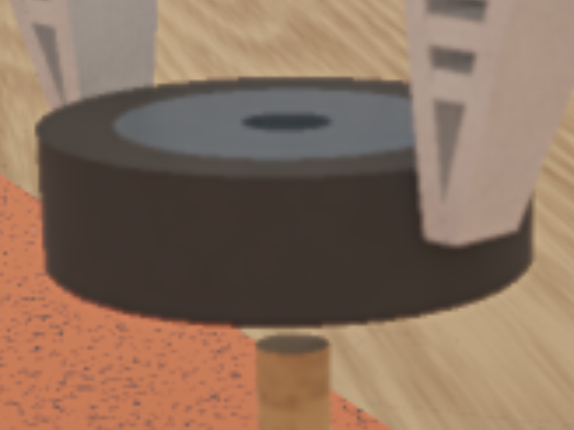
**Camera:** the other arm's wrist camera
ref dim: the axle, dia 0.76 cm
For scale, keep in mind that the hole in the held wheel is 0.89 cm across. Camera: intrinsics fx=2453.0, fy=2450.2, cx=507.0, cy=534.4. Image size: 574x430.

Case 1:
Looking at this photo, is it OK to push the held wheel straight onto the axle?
Yes. It's lined up and straight, so push it straight on.

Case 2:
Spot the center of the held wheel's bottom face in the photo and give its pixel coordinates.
[290, 263]

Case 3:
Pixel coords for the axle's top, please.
[292, 343]

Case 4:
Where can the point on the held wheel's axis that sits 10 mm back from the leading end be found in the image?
[288, 164]

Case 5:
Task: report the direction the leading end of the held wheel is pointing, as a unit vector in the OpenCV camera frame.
[-0.01, 0.93, 0.36]

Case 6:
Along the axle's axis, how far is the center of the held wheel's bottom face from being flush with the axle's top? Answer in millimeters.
8 mm

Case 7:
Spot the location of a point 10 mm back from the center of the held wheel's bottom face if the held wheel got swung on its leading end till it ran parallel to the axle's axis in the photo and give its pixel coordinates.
[288, 164]

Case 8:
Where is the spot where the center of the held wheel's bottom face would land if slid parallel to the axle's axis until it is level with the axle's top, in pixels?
[292, 343]
